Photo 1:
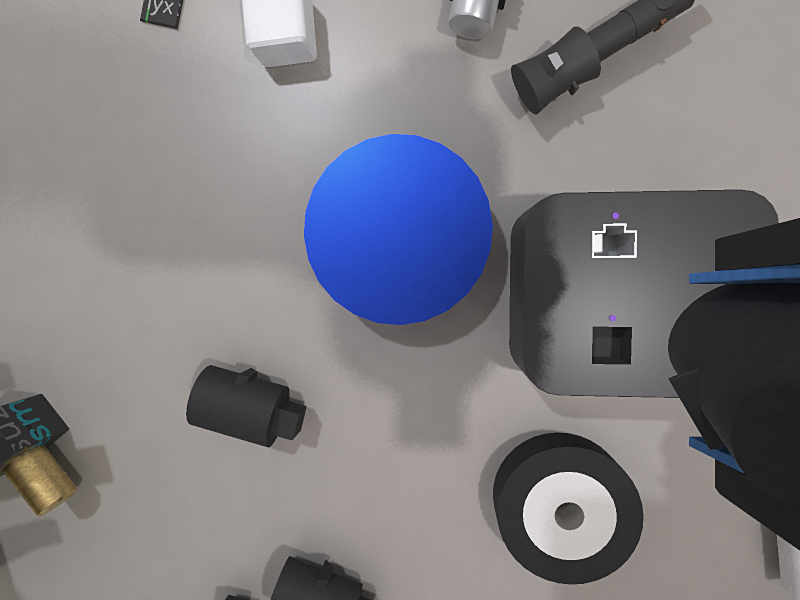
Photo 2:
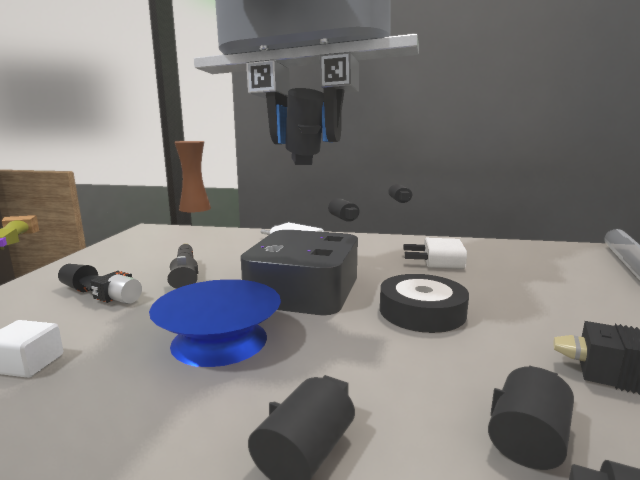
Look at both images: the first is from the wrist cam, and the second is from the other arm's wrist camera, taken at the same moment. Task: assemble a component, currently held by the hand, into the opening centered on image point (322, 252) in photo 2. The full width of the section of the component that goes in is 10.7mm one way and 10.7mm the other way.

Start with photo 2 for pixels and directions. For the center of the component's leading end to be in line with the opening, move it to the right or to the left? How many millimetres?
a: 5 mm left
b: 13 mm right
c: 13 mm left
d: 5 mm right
b

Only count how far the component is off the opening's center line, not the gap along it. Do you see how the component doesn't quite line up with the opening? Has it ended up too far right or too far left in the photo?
It's ended up too far left.

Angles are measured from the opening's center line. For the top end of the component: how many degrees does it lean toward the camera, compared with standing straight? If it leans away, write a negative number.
+16°

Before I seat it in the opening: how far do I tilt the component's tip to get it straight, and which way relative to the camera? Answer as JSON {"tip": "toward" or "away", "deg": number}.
{"tip": "toward", "deg": 16}

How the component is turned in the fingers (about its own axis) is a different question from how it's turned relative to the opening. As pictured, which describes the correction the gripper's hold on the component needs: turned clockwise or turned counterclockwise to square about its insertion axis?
It needs to be turned clockwise.

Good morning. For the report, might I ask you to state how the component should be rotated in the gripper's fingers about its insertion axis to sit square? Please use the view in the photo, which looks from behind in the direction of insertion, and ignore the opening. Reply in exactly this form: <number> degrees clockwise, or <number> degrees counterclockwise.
28 degrees clockwise

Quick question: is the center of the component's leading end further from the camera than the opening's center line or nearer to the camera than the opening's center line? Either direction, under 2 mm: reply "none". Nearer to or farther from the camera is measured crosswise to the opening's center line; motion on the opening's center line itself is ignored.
Further

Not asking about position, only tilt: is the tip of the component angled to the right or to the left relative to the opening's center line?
Left

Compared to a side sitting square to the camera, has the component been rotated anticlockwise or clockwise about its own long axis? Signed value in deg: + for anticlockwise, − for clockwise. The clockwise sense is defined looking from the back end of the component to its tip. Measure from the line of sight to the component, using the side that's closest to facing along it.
14

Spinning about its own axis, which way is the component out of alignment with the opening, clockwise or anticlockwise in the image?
It's out anticlockwise.
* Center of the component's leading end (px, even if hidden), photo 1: (728, 325)
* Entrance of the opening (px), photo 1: (611, 345)
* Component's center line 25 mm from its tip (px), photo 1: (791, 373)
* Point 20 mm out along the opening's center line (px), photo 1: (639, 357)
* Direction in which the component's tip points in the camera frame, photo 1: [0.33, -0.22, 0.92]
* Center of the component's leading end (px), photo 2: (301, 161)
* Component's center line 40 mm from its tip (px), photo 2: (306, 95)
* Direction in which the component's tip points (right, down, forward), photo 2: [-0.09, 0.84, 0.54]
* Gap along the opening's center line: 58 mm
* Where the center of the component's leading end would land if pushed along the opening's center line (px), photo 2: (302, 250)
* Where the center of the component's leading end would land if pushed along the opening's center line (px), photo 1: (613, 304)

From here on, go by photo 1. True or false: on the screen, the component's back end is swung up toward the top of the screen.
False

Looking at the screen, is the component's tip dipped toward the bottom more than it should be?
No

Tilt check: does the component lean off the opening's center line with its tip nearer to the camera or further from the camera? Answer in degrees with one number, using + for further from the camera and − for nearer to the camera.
11

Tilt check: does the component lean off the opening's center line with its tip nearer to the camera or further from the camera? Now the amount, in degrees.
Further, 11 deg

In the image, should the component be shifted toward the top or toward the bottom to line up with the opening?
Toward the bottom

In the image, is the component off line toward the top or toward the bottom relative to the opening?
Toward the top
